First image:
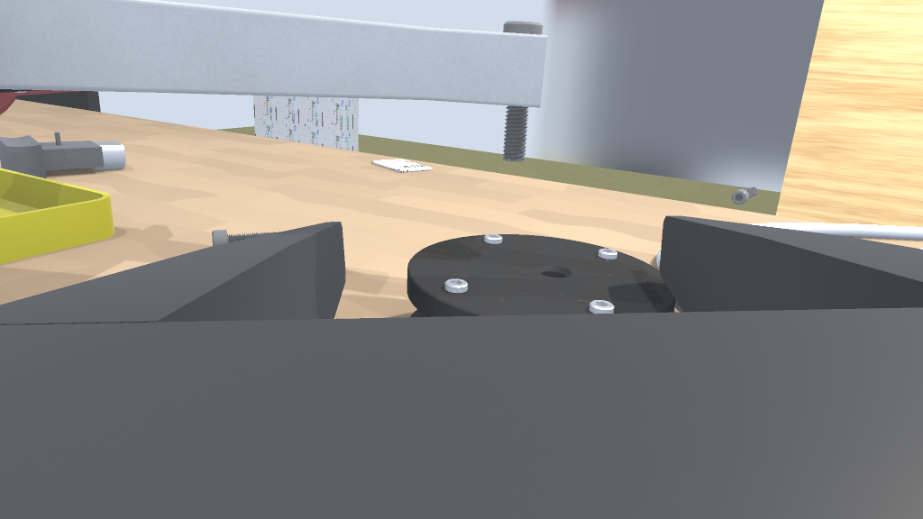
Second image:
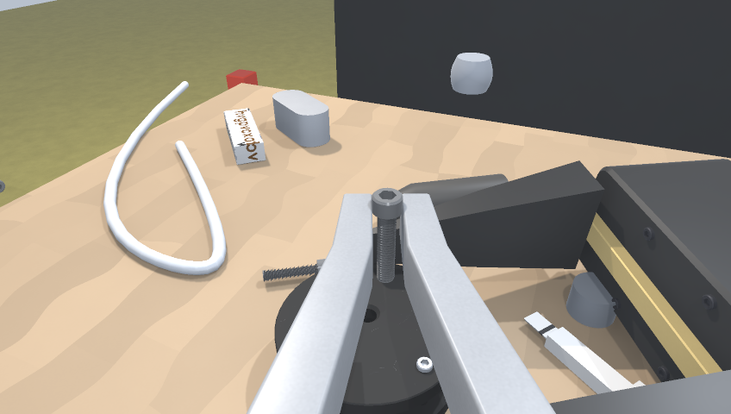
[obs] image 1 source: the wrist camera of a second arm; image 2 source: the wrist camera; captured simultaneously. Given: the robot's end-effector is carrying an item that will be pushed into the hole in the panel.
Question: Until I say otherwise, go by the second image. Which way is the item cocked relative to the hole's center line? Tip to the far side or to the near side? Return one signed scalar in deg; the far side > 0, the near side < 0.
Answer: 1
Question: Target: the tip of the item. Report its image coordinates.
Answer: (385, 277)
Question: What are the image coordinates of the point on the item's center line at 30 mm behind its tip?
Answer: (387, 202)
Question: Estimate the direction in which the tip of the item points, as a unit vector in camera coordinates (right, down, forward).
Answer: [0.00, 0.83, 0.56]
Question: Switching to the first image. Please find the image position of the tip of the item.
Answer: (513, 160)
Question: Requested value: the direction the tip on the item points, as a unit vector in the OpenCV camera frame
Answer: [-0.04, 0.95, 0.31]
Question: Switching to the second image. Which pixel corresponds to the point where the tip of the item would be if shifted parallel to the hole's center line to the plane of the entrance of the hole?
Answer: (383, 340)
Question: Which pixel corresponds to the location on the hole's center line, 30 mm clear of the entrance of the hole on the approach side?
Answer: (367, 253)
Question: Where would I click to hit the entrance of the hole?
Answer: (367, 313)
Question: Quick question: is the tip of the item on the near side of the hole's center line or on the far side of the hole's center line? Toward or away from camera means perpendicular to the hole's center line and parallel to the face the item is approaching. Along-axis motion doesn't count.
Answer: Near side
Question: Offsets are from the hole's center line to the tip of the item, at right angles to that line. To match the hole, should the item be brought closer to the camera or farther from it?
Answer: Farther
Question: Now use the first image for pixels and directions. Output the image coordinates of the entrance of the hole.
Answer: (553, 271)
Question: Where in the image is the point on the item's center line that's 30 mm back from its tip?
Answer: (522, 33)
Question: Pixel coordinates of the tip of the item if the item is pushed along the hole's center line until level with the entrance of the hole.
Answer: (504, 274)
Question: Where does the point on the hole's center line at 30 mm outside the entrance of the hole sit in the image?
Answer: (566, 162)
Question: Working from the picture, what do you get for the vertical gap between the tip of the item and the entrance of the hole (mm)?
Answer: 31 mm
